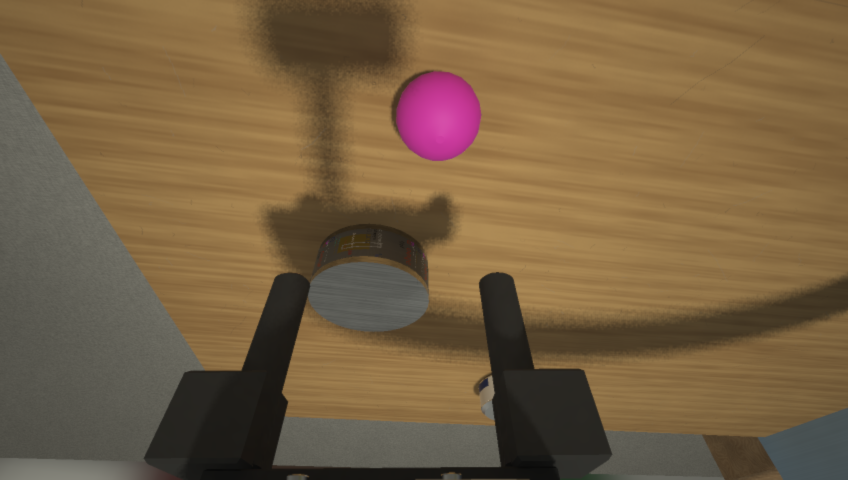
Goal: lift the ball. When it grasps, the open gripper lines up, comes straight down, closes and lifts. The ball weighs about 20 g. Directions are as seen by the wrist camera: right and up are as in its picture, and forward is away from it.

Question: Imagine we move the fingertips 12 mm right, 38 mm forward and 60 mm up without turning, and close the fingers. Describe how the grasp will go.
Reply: A finger catches its edge, and pushes it aside.
